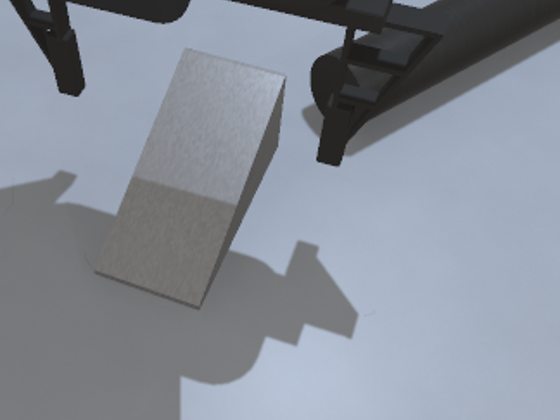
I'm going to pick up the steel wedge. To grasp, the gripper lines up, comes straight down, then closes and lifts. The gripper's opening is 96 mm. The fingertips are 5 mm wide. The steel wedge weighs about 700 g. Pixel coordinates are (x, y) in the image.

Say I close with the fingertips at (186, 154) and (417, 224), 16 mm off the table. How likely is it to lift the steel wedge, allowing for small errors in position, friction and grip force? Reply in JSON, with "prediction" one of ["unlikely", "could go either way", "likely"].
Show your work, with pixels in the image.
Way in: a finger hits the steel wedge at (170, 122).
Answer: {"prediction": "unlikely"}
